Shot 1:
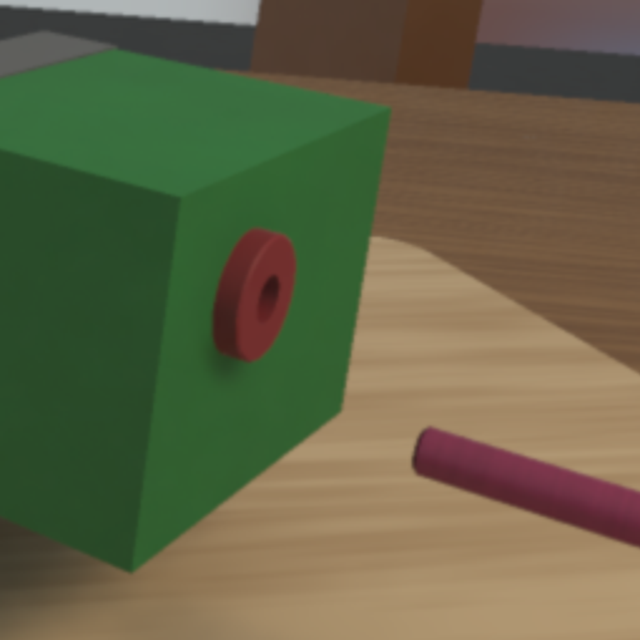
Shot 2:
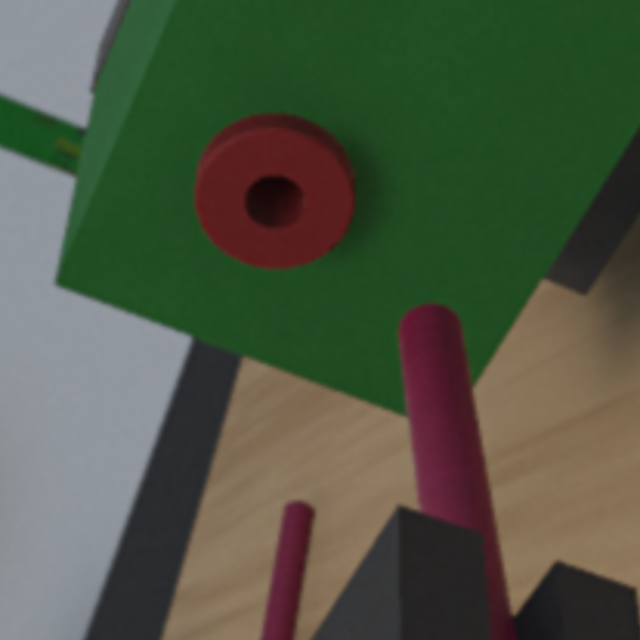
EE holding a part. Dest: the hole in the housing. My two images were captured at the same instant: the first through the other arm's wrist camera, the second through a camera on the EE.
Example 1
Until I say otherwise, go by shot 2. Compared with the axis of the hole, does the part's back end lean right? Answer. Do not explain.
Yes
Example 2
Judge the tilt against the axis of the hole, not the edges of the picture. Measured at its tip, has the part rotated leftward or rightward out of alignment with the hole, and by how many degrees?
Leftward, 2°
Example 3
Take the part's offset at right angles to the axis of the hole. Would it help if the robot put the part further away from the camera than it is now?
No
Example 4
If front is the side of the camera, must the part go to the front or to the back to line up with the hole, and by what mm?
To the front, 3.1 mm.
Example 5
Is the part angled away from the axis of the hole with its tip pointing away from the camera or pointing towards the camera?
Away
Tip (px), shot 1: (418, 449)
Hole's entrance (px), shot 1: (268, 299)
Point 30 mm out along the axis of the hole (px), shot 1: (477, 362)
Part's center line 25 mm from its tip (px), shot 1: (608, 509)
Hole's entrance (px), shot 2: (274, 202)
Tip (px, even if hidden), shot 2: (429, 327)
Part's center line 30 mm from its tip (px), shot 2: (452, 485)
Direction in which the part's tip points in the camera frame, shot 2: [-0.05, -0.60, 0.80]
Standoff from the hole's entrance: 23.1 mm
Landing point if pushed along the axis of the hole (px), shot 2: (421, 221)
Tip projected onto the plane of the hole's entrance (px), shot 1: (266, 397)
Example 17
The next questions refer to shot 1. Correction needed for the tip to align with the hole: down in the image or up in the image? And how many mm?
Up, 14.1 mm
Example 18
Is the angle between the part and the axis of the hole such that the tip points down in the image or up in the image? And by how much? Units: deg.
Down, 1 deg
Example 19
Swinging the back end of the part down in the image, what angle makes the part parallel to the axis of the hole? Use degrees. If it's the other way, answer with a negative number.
1
